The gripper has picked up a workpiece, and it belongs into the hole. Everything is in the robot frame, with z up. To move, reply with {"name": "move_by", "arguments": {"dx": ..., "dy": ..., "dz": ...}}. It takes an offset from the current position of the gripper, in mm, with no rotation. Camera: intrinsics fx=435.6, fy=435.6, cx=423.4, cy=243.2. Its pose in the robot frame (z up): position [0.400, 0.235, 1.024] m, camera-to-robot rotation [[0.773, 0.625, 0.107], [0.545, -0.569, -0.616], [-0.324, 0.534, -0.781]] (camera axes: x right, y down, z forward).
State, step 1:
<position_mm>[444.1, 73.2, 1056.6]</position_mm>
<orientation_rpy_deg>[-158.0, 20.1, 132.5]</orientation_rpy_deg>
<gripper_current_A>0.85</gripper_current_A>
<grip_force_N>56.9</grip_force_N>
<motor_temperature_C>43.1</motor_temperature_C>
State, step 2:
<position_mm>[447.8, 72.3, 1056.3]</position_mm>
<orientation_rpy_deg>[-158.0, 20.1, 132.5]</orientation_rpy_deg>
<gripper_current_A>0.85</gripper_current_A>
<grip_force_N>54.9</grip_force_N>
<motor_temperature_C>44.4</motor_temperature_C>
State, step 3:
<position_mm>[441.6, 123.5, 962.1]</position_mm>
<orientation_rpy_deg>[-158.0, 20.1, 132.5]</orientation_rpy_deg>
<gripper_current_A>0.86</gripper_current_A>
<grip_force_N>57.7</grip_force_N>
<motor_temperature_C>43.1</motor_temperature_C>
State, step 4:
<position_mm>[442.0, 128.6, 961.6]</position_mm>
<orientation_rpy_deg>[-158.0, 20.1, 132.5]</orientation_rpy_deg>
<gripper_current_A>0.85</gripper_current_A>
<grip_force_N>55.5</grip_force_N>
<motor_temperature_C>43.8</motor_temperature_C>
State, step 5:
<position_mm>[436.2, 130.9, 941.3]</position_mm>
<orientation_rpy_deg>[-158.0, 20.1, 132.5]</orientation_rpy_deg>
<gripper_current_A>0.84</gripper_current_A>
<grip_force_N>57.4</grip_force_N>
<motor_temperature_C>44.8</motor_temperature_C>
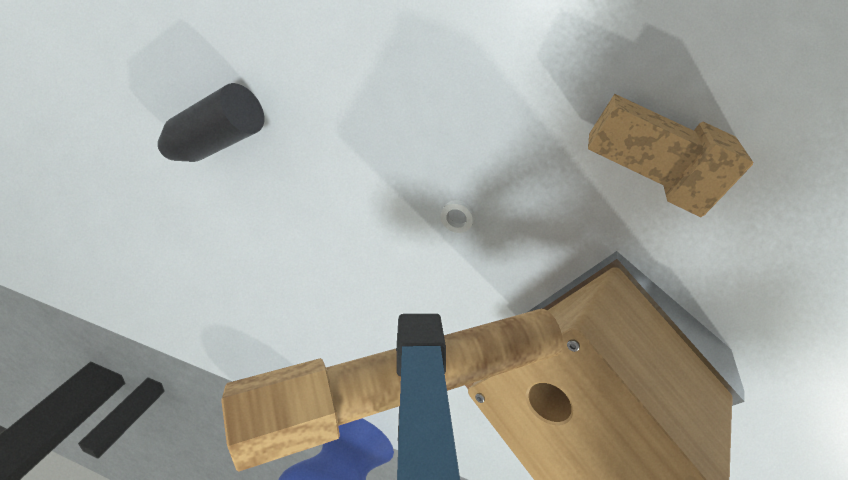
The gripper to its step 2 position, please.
{"name": "move_by", "arguments": {"dx": 11.6, "dy": -58.6, "dz": 115.0}}
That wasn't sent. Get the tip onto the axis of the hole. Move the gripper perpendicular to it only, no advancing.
{"name": "move_by", "arguments": {"dx": 23.7, "dy": -27.8, "dz": 8.5}}
